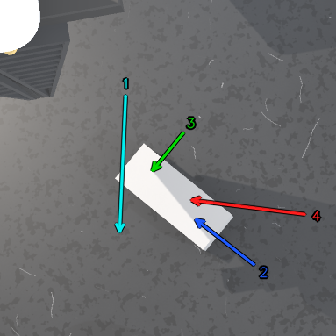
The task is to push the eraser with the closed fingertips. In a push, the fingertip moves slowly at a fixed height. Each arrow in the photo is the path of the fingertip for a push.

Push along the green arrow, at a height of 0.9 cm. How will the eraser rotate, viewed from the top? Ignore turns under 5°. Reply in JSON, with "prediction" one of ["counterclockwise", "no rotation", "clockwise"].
{"prediction": "counterclockwise"}
